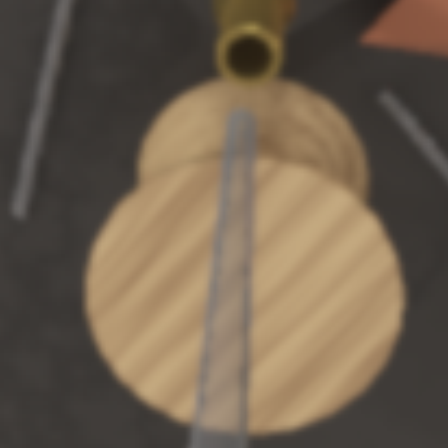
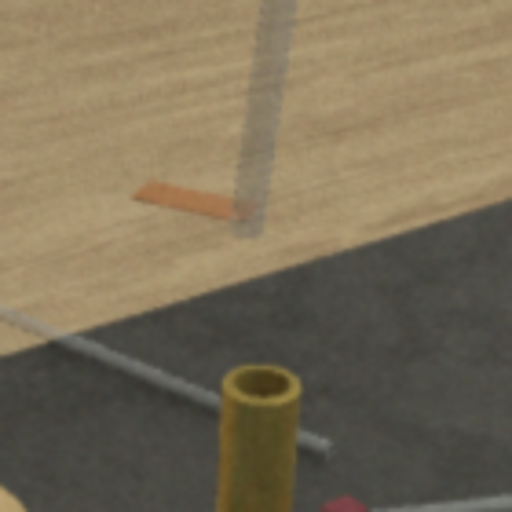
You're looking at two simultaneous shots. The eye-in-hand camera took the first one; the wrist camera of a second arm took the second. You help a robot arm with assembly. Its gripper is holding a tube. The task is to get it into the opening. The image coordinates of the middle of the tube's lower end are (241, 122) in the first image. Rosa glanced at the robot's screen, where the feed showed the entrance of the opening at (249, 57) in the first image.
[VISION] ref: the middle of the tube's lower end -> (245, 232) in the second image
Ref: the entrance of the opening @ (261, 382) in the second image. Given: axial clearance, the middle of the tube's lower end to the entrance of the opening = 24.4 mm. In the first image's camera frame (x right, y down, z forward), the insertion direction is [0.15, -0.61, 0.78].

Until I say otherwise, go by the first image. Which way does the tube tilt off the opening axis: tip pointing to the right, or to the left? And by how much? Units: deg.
left, 1 degree
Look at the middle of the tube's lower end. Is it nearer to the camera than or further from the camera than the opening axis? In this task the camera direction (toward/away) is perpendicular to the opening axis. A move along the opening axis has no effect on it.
further
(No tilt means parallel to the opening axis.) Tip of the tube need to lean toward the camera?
Yes
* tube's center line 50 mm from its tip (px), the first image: (235, 217)
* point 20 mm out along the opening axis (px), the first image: (246, 91)
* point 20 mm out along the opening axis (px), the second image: (269, 266)
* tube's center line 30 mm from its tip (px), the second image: (273, 42)
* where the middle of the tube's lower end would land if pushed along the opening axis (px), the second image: (237, 375)
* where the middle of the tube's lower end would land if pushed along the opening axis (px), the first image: (245, 78)
